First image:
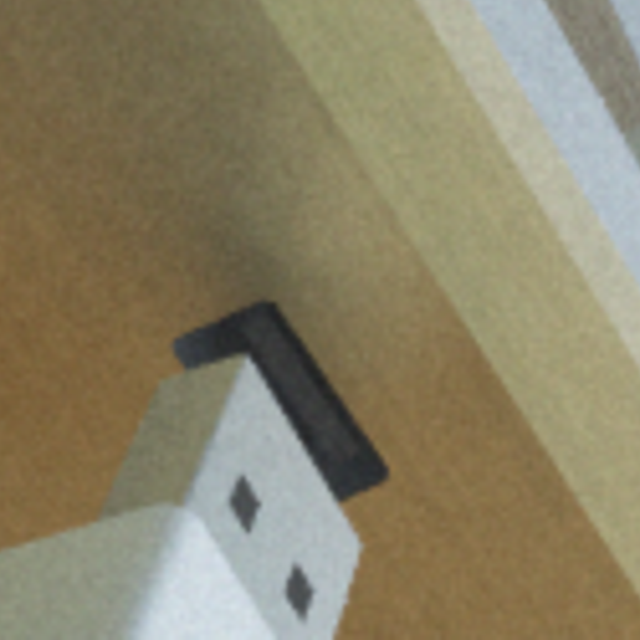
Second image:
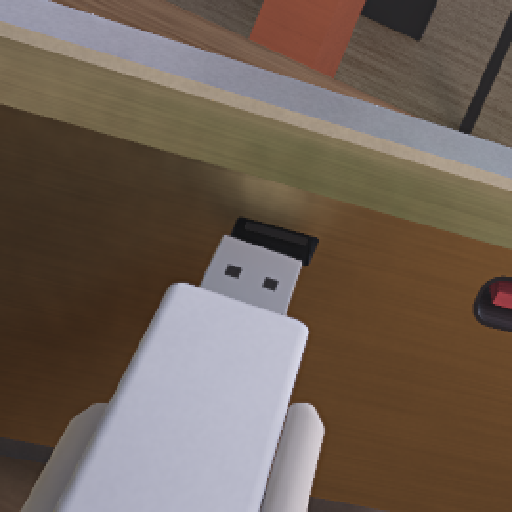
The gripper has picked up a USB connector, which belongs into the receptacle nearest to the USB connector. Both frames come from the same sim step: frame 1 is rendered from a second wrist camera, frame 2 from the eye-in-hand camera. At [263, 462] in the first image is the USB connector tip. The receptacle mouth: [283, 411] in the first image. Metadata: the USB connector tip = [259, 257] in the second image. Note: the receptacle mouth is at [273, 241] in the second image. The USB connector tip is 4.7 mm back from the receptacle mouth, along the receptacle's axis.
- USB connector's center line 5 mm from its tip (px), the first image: [229, 549]
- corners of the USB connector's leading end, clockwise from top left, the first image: [157, 377], [248, 349], [365, 544], [277, 570]
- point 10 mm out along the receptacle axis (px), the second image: [263, 287]
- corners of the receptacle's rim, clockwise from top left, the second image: [238, 215], [320, 238], [308, 267], [226, 245]
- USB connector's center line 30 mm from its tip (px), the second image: [175, 469]
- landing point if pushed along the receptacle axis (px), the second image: [263, 237]
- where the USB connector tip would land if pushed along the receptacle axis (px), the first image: [272, 385]
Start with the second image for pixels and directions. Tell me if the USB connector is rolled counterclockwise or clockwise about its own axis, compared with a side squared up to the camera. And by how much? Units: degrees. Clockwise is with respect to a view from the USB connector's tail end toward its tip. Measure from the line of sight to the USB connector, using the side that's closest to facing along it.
clockwise, 2°
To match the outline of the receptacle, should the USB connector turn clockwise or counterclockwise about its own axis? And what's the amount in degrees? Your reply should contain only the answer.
counterclockwise, 1°
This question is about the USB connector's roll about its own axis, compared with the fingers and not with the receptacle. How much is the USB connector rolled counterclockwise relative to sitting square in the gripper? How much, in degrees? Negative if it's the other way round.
-25
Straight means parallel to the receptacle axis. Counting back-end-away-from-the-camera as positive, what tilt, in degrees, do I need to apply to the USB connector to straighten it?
-9 degrees
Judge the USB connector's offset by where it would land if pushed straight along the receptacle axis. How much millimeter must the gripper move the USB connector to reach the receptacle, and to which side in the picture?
2 mm to the right
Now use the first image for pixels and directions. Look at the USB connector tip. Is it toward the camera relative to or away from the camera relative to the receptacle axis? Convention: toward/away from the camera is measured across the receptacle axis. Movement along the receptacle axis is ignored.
toward
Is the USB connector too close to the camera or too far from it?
Too close
